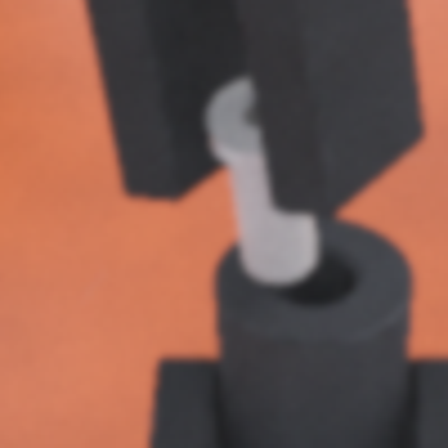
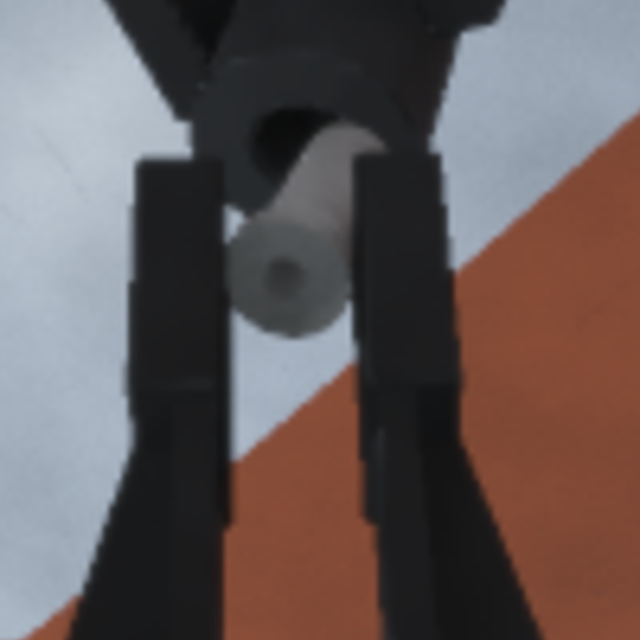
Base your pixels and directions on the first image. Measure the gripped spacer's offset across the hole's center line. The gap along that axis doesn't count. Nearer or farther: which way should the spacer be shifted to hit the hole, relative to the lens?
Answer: Nearer

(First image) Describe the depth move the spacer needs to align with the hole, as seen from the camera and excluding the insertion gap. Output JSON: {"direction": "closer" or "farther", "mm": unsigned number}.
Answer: {"direction": "closer", "mm": 2.0}

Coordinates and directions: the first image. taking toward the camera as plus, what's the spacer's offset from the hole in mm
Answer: -2.0 mm

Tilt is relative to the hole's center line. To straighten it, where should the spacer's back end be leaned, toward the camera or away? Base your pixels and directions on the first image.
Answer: It should be leaned away from the camera.

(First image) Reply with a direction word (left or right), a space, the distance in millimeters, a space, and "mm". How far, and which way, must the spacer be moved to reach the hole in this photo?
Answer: right 3.2 mm

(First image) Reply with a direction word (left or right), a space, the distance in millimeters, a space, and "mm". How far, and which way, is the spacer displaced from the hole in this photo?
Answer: left 3.2 mm

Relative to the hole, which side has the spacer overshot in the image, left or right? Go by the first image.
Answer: Left
